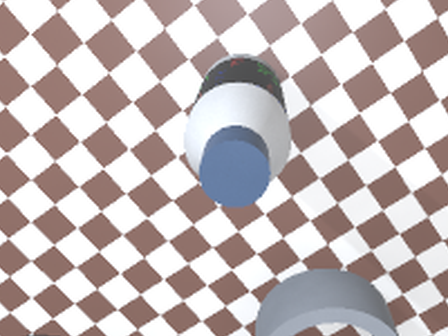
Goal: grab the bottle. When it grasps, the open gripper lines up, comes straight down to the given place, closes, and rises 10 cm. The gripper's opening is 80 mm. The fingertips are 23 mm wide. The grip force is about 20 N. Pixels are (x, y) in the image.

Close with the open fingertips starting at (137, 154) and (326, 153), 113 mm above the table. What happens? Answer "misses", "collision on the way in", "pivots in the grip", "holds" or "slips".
holds
